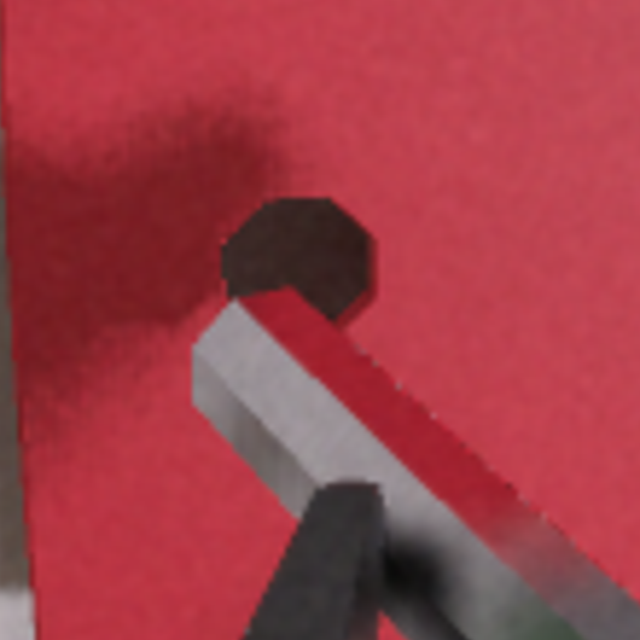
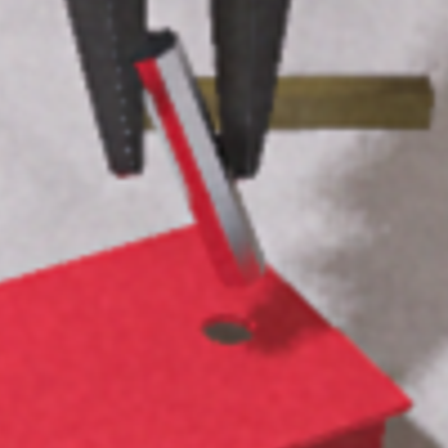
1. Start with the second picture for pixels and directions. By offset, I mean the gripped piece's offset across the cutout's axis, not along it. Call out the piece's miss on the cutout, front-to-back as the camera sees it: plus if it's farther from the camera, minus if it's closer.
+2.5 mm

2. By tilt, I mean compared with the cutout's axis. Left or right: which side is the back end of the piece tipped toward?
Left

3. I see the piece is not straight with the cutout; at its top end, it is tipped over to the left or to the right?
It is tipped to the left.

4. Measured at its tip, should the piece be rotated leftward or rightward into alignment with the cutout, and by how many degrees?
Leftward, 19°

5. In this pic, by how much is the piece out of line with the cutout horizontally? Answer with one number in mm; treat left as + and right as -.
-1.9 mm

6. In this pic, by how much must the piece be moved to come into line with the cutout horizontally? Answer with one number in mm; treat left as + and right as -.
+1.9 mm

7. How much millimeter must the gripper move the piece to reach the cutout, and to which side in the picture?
1.9 mm to the left

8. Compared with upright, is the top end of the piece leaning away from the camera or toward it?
toward

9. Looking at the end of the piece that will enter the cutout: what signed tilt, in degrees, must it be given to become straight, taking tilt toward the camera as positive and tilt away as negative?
7°

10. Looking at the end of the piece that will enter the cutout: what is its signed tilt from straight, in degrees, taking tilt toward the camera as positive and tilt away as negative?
-7°
